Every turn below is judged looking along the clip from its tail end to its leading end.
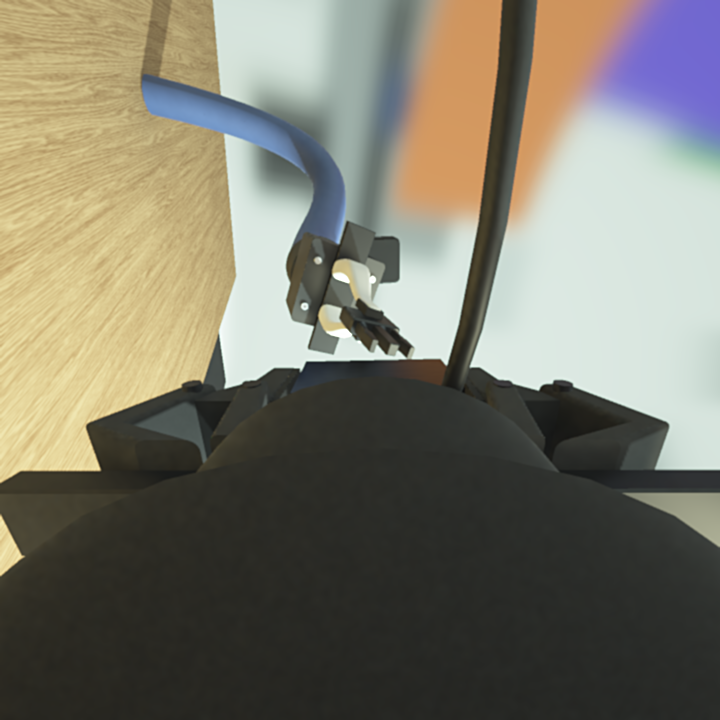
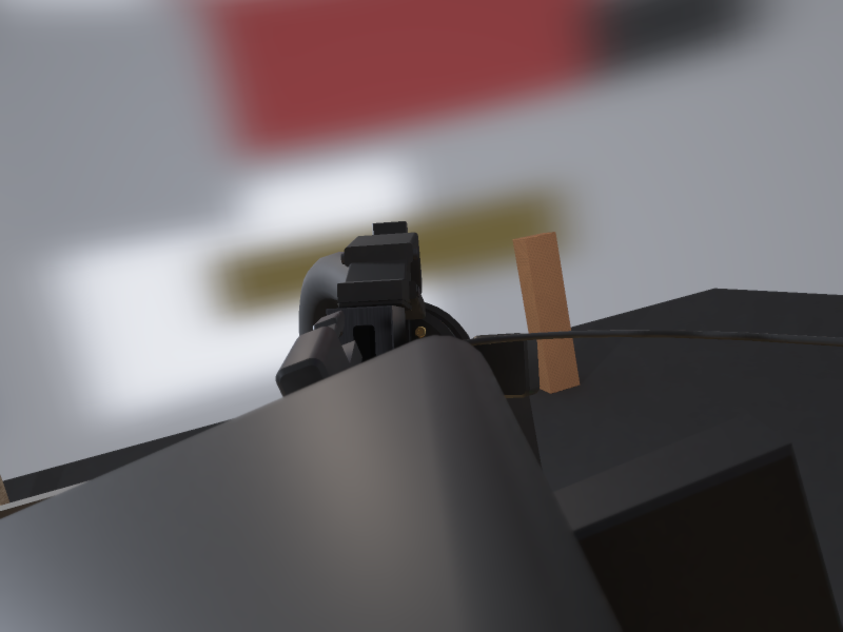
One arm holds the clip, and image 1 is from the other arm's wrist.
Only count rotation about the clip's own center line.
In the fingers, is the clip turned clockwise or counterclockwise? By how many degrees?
clockwise, 3°
